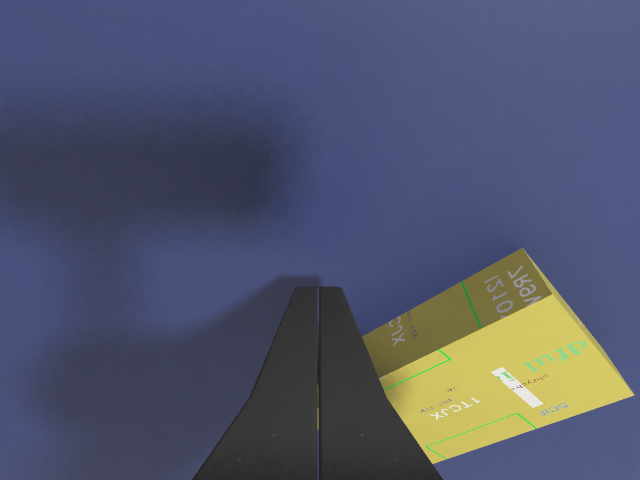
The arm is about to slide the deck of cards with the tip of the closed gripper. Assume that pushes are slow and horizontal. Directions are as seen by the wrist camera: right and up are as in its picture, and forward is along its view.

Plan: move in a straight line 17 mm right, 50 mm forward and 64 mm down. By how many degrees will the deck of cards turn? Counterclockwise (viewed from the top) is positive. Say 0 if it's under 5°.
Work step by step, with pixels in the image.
The push goes from (318, 292) to (359, 428).
In the image, it goes mostly down.
The center of mass is at (451, 382). Projected to the push's height, it's at (453, 389).
The push's line passes left of the center of mass.
Pushing down, left of the center of mass, turns it counterclockwise.
Answer: 35

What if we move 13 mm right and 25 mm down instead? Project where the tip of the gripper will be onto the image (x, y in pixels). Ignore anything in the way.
(365, 377)
